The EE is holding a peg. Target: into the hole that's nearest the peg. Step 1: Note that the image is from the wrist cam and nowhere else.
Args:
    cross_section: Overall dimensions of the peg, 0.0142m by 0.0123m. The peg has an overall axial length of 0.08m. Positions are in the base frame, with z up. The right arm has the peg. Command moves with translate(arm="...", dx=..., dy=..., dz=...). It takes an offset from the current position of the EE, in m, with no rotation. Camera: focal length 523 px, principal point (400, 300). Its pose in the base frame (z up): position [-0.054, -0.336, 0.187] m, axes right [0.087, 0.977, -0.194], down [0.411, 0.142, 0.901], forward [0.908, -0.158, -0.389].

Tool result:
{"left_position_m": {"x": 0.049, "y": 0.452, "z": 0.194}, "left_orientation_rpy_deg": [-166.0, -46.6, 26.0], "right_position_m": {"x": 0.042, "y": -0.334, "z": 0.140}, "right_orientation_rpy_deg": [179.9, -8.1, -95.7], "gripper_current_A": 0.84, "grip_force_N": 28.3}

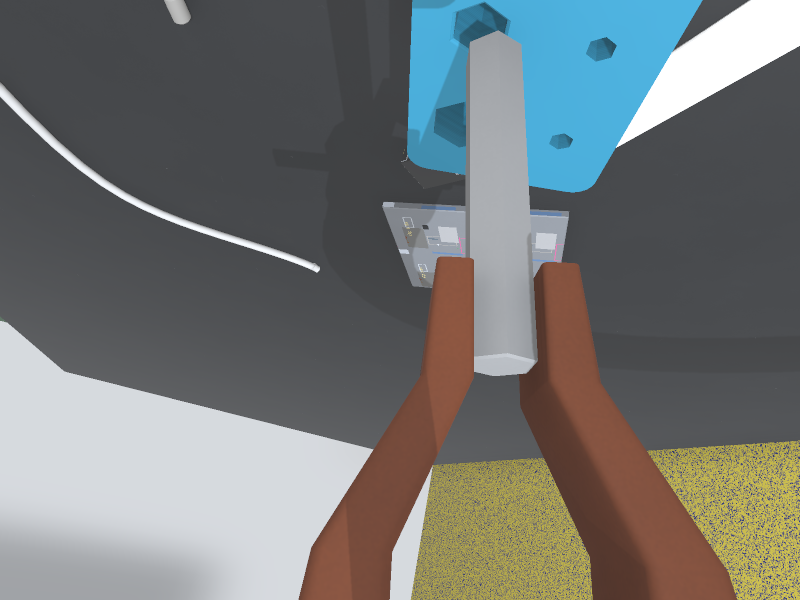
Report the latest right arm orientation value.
[179.9, -8.1, -95.7]
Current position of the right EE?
{"x": 0.042, "y": -0.334, "z": 0.140}
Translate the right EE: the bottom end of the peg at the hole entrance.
translate(arm="right", dx=-0.001, dy=-0.004, dz=-0.007)
